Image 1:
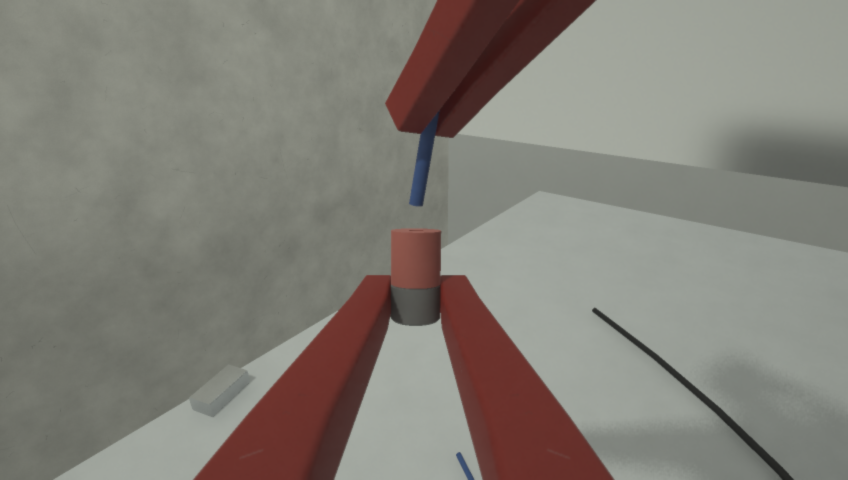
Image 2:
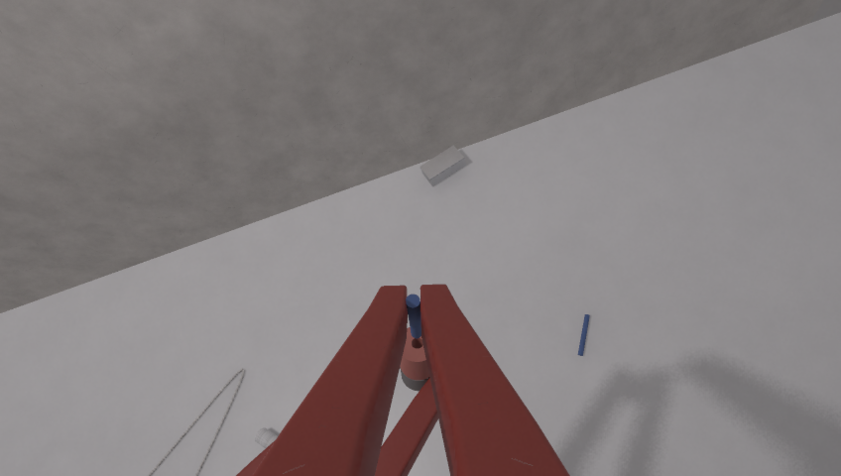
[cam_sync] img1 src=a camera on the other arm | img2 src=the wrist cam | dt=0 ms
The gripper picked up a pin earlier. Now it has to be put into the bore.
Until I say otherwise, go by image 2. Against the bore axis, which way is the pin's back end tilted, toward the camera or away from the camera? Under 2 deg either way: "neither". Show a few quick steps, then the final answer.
If it were straight, the pin would be seen about 29° from end-on
It's seen about 15° from end-on
Its back end leans 29 - 15 = 14° toward the camera, so its tip points away from the camera
So: toward
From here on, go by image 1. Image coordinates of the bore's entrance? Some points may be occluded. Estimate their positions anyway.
(416, 230)
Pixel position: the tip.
(415, 204)
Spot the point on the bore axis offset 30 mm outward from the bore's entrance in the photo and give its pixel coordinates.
(416, 128)
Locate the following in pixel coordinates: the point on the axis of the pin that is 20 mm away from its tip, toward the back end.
(427, 136)
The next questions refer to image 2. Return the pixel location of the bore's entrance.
(417, 343)
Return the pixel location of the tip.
(416, 332)
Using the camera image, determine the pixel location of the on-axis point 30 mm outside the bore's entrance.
(414, 298)
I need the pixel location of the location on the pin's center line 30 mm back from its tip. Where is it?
(413, 306)
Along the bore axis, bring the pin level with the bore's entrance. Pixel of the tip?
(417, 342)
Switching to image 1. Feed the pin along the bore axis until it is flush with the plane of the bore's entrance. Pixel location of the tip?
(415, 230)
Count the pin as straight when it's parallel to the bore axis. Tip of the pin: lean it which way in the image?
Right
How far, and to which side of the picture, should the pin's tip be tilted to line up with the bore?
9° to the right
